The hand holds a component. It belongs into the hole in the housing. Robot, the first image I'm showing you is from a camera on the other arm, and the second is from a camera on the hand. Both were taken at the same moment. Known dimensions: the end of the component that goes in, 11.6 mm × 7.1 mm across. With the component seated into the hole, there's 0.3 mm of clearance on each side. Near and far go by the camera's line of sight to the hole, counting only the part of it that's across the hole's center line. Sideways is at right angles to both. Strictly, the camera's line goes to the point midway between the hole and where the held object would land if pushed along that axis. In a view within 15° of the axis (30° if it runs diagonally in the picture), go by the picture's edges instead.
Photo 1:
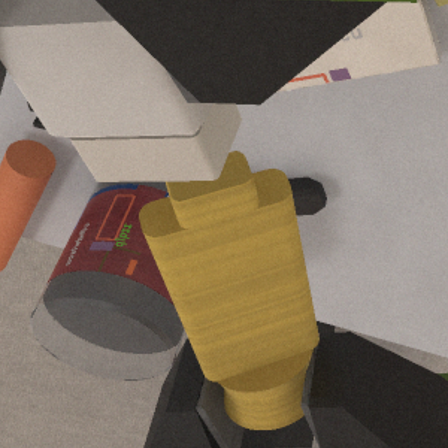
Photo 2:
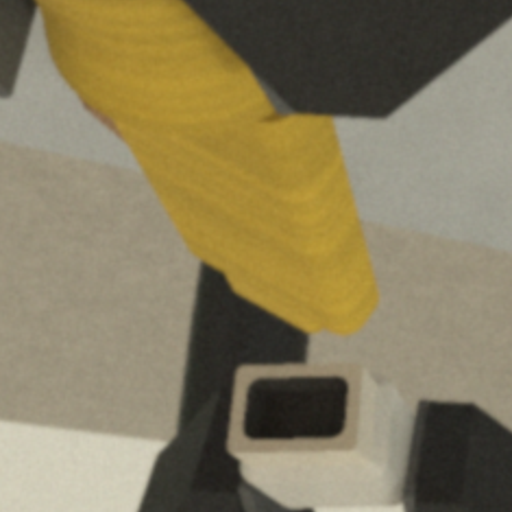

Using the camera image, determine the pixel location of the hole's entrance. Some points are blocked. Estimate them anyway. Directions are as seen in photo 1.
x=170, y=148
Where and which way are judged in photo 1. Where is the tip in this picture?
x=208, y=175
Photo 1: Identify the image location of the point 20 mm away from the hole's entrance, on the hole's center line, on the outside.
x=225, y=255
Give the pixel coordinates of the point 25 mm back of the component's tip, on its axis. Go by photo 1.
x=240, y=281
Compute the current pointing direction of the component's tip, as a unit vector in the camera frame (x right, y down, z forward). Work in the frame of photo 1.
[0.00, -0.63, -0.78]
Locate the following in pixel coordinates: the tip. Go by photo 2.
x=292, y=289
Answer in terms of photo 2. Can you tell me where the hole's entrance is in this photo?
x=295, y=407
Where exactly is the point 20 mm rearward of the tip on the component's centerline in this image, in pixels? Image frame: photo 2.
x=254, y=202
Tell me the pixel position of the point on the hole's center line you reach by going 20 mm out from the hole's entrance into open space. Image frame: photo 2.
x=233, y=348
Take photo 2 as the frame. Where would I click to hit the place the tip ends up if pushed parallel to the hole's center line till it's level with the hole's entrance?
x=328, y=334
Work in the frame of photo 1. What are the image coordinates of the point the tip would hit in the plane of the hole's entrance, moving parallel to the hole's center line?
x=170, y=98
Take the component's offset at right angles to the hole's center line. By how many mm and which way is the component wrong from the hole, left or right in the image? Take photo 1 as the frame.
2.7 mm right
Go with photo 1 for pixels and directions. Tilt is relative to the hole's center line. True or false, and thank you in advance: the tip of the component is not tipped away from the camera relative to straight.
True
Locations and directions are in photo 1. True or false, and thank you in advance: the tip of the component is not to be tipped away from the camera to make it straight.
False
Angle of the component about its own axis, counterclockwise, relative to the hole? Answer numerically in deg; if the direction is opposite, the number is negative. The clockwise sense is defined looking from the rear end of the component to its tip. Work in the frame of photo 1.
-29
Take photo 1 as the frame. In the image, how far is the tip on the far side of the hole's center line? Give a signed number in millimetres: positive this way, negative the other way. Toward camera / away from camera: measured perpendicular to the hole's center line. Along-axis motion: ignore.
9.3
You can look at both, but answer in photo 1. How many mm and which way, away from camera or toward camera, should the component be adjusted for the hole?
9.3 mm toward the camera.
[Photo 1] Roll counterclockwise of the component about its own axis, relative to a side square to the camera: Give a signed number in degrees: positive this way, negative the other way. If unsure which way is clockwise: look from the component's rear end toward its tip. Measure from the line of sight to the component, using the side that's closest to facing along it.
-1
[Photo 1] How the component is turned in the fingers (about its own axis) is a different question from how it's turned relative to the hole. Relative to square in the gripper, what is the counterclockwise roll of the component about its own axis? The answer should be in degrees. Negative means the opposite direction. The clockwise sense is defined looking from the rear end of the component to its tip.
-24
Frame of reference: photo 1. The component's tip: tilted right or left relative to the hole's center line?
Right
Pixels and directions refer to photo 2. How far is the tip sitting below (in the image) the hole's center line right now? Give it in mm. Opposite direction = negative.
-9.2
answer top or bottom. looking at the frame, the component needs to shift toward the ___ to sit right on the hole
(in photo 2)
bottom
